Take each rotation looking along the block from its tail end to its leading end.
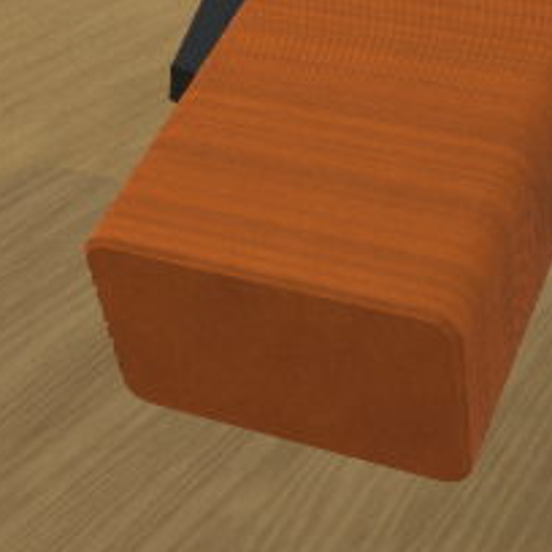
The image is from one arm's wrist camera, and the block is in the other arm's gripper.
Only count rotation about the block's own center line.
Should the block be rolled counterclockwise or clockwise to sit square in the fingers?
Counterclockwise

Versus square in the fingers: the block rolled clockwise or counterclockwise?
Clockwise
